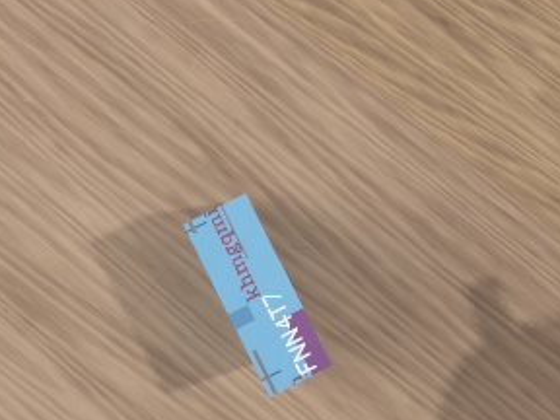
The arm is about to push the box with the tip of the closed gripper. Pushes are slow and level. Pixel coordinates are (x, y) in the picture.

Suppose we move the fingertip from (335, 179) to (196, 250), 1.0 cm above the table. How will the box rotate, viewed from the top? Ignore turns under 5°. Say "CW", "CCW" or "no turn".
CCW
